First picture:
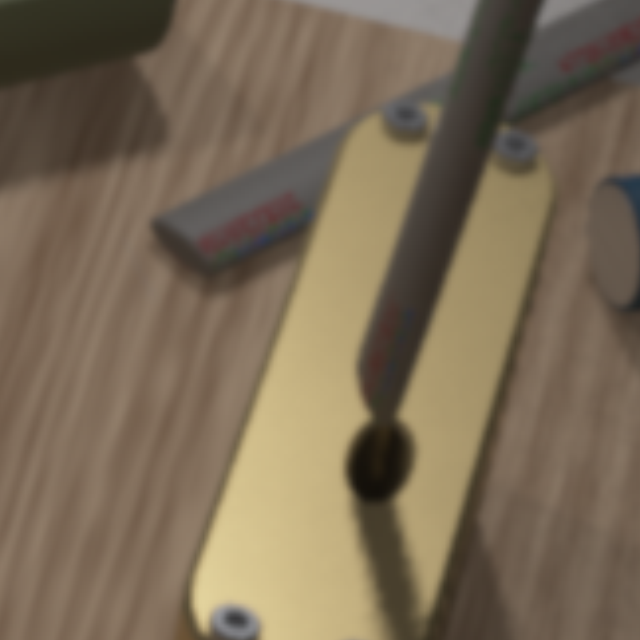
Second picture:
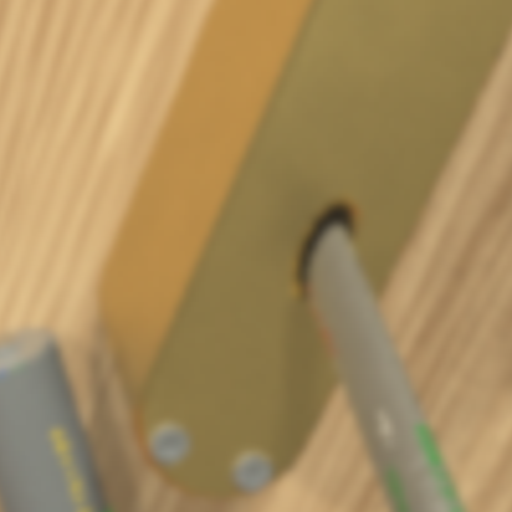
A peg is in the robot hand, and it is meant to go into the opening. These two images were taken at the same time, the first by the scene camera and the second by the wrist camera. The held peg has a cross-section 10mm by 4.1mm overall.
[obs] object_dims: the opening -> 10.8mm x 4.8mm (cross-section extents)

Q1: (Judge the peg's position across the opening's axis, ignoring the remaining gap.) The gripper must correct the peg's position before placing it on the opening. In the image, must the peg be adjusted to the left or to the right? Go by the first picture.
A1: To the right
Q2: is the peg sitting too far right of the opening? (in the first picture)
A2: no
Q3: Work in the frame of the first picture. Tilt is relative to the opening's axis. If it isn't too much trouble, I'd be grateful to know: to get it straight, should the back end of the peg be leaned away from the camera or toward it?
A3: Away
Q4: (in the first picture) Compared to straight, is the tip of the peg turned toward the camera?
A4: No
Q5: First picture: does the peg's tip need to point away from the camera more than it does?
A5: no
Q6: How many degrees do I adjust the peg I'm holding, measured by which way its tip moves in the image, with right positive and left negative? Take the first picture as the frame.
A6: 4°
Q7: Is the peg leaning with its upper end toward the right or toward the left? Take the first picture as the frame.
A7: Its upper end is leaning toward the right.
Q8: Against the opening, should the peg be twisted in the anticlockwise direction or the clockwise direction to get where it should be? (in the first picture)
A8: clockwise
